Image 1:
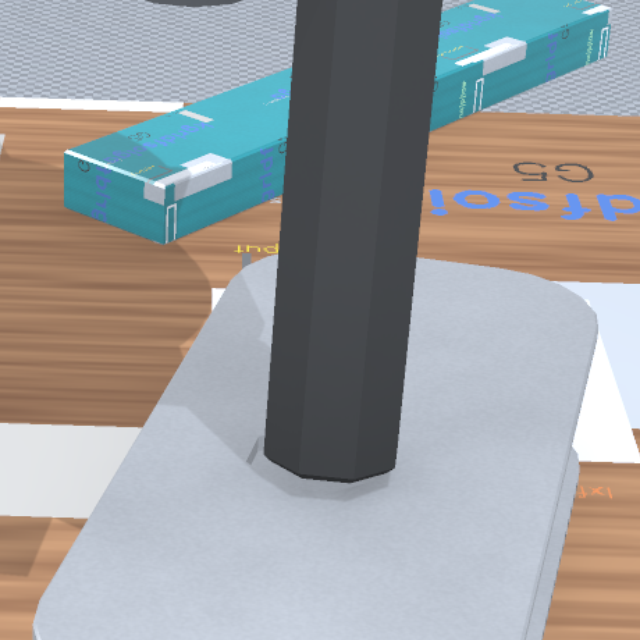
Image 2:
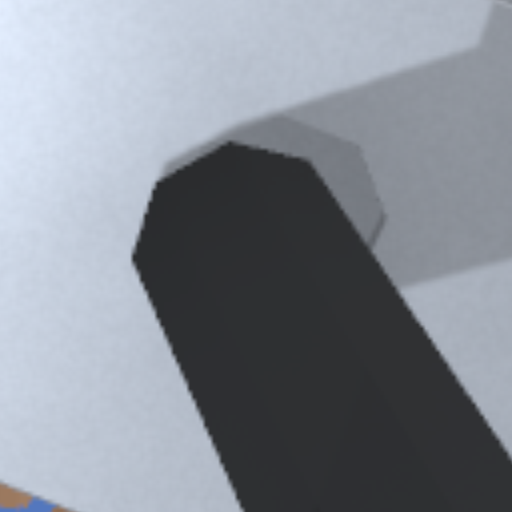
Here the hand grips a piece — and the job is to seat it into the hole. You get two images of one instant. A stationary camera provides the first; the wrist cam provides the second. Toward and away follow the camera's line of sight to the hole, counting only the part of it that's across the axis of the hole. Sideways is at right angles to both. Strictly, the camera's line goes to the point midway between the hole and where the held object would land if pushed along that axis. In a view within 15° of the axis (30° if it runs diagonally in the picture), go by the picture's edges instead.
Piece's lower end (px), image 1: (330, 458)
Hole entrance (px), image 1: (315, 458)
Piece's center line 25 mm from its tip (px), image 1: (344, 293)
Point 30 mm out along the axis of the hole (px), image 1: (328, 269)
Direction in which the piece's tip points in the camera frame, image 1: [-0.05, 0.91, 0.42]
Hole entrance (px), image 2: (276, 219)
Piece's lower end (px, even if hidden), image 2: (236, 239)
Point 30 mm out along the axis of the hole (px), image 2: (314, 322)
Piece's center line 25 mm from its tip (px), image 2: (289, 335)
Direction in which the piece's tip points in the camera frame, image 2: [0.03, -0.36, 0.93]
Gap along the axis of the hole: 2 mm
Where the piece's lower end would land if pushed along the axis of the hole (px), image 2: (233, 232)
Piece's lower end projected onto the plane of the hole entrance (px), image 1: (329, 471)
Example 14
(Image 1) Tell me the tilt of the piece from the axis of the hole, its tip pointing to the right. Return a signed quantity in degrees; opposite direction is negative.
-1
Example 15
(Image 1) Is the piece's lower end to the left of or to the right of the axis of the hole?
Right
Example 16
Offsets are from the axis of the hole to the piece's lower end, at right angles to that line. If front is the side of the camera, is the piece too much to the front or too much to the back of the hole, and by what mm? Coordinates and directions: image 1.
Too much to the front, 4 mm.
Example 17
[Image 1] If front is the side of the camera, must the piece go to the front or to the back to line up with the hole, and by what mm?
To the back, 4 mm.
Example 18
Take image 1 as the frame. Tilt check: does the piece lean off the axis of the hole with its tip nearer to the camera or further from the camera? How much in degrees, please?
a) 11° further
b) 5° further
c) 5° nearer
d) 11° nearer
c
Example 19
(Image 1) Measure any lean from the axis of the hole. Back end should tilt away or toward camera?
toward
